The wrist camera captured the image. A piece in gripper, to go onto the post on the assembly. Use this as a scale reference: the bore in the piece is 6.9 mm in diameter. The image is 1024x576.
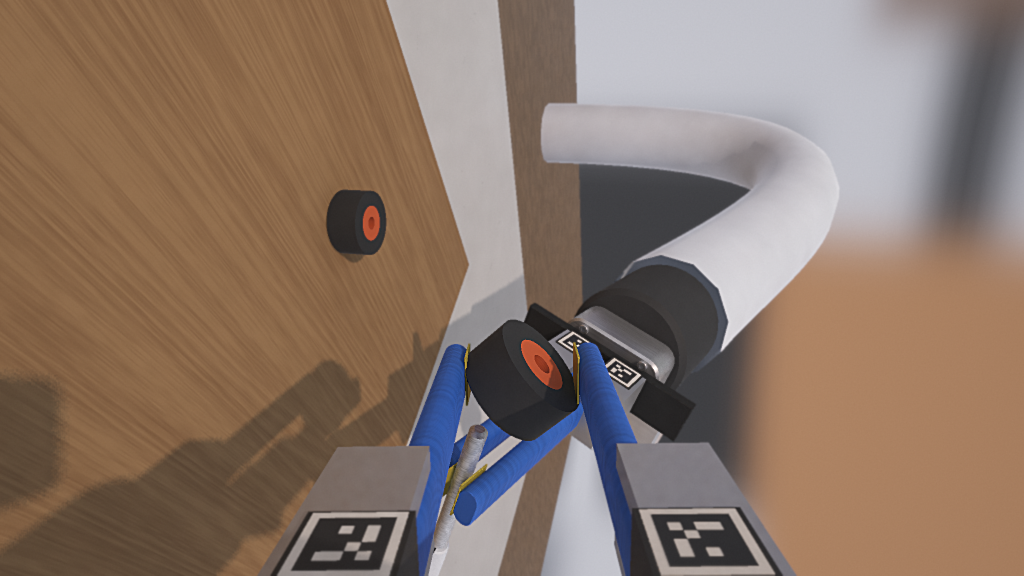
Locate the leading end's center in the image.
[503, 394]

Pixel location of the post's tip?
[479, 428]

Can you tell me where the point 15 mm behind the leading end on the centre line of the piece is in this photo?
[537, 367]

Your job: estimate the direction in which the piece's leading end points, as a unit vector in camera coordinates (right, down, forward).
[-0.71, 0.61, 0.34]

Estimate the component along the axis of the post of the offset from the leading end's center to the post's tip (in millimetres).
15 mm

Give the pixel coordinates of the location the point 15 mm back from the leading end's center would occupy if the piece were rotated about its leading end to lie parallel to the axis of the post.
[516, 358]

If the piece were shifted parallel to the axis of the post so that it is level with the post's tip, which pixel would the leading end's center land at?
[490, 428]

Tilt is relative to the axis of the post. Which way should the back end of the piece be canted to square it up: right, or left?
It should be canted left.

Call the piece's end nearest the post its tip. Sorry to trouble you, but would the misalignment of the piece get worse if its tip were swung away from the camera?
No

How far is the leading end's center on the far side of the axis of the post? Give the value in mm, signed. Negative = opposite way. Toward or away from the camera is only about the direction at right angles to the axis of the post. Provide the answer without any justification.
2

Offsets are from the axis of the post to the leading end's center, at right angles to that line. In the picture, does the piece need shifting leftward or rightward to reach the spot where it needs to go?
It needs shifting leftward.

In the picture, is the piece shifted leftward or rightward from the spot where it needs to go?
It's shifted rightward.
